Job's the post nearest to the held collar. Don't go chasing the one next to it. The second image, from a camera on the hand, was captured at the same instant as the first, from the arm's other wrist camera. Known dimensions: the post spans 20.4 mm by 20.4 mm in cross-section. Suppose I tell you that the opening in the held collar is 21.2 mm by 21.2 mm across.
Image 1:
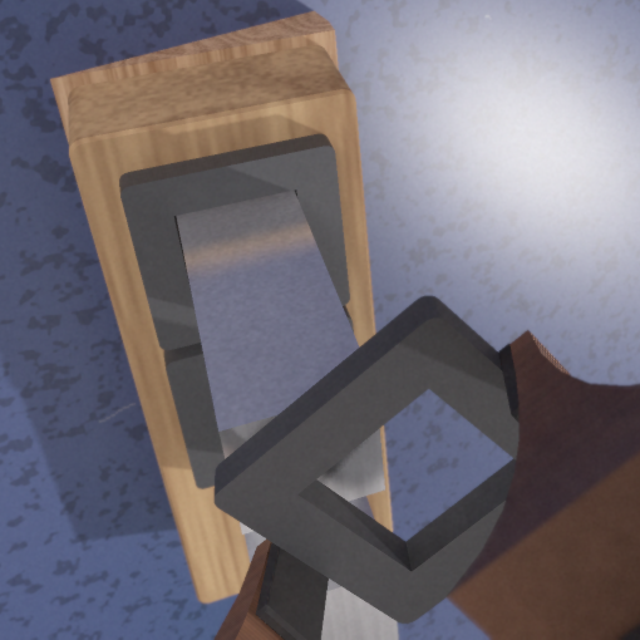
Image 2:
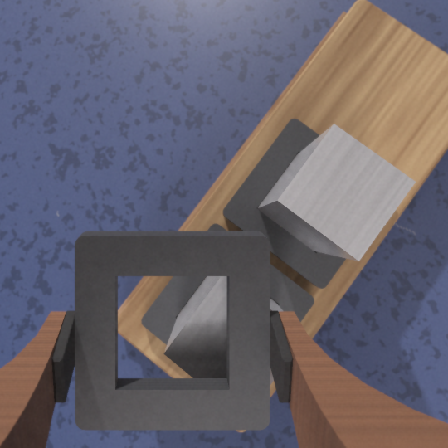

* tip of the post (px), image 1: (307, 462)
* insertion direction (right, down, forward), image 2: [0.06, 0.16, 0.98]
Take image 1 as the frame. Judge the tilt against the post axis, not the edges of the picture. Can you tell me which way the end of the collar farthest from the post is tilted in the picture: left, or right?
Left
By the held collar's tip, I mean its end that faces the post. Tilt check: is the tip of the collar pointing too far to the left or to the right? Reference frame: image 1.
right
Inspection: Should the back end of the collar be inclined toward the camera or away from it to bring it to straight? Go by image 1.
The back end should be inclined 7° away from the camera.
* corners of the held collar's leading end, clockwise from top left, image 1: (208, 470), (428, 288), (602, 444), (400, 596)
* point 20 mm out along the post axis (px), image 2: (238, 368)
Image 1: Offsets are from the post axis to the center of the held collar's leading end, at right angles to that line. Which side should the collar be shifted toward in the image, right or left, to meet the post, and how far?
Left, 13 mm
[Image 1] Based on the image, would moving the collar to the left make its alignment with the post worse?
No
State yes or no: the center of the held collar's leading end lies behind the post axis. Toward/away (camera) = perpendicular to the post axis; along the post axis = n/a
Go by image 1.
no
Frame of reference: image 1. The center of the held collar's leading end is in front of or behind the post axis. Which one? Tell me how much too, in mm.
in front, 1 mm
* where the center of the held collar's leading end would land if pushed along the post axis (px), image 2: (174, 318)
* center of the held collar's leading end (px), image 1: (413, 456)
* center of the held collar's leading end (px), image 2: (172, 324)
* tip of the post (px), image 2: (234, 345)
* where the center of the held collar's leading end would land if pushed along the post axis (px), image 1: (396, 418)
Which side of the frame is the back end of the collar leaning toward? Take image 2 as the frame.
Right
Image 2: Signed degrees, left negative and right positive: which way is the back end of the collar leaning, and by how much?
+4°
